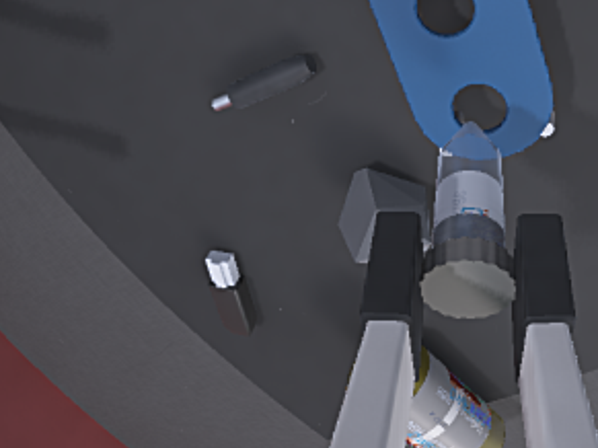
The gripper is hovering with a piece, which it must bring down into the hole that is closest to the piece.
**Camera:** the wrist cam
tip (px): (470, 127)
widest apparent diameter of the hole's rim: 56 px
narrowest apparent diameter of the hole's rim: 49 px
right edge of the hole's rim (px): (506, 116)
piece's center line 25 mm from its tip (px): (469, 189)
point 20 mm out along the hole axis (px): (470, 144)
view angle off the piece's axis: 37 degrees
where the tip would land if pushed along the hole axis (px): (475, 106)
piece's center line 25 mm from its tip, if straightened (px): (458, 178)
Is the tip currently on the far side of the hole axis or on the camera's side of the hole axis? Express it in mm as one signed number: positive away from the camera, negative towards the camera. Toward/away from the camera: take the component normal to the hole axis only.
-0.9
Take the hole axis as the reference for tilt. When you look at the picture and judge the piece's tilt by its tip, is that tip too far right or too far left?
The tip is too far left.
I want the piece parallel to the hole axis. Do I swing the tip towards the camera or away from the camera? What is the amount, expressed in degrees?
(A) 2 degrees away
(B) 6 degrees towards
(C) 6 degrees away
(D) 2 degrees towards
C
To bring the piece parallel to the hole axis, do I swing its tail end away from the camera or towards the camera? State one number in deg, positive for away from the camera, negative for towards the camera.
-6
